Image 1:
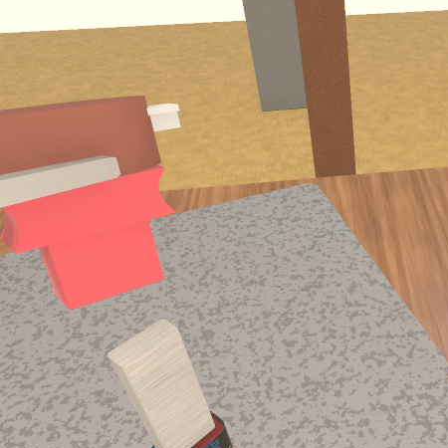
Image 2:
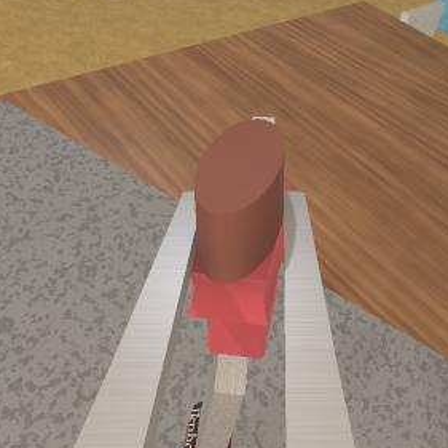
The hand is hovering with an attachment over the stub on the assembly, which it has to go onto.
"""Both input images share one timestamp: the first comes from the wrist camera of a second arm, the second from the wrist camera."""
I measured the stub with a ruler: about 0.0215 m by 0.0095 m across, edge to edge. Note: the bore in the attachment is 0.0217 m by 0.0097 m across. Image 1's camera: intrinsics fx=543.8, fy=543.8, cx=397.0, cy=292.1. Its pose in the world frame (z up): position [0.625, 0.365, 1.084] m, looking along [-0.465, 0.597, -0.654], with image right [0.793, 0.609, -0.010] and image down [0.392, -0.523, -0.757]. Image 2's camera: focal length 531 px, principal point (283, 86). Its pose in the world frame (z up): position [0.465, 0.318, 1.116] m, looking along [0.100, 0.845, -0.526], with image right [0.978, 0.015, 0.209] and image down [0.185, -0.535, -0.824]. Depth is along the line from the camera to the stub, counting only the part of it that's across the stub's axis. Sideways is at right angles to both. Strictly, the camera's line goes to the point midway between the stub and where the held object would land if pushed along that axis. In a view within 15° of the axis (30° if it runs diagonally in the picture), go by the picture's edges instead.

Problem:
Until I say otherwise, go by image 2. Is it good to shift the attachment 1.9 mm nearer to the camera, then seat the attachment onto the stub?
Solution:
Not yet. That move goes the wrong way. Tilt the attachment's top 13° to the right and 8° nearer to the camera, pivoting on its lower end. Twist it 9° anticlockwise, as seen from its top. Shift the attachment 1.9 mm further from the camera. Then push it straight on.

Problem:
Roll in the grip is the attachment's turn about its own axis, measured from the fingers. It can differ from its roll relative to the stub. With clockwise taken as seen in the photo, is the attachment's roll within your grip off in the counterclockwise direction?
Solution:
No

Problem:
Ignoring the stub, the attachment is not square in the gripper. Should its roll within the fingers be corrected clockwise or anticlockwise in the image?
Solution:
Anticlockwise

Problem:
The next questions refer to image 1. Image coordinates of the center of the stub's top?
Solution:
(143, 341)

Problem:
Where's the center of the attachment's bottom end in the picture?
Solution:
(111, 287)

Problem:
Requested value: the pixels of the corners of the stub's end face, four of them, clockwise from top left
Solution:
(105, 354), (163, 317), (179, 329), (121, 367)

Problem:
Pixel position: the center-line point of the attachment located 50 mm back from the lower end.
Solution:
(55, 112)

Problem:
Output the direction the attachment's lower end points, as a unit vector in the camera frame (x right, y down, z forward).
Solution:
[0.06, 0.90, 0.43]

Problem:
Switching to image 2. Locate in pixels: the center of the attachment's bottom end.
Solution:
(246, 317)

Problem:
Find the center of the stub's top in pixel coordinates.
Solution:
(232, 358)

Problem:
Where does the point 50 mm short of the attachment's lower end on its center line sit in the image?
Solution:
(242, 163)

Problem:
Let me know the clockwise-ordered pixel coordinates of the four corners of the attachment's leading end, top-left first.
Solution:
(231, 280), (278, 286), (263, 360), (208, 353)

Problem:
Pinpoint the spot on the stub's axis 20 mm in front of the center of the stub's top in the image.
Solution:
(243, 320)

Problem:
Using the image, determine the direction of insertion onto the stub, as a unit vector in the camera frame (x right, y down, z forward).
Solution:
[-0.21, 0.82, 0.53]

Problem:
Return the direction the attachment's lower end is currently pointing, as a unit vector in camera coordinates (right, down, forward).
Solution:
[-0.01, 0.93, 0.38]

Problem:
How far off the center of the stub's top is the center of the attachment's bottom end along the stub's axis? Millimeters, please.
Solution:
24.8 mm

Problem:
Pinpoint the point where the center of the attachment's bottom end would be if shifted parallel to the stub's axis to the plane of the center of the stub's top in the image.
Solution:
(232, 364)

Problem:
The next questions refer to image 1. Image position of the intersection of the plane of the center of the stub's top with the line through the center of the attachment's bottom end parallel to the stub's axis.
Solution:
(138, 345)
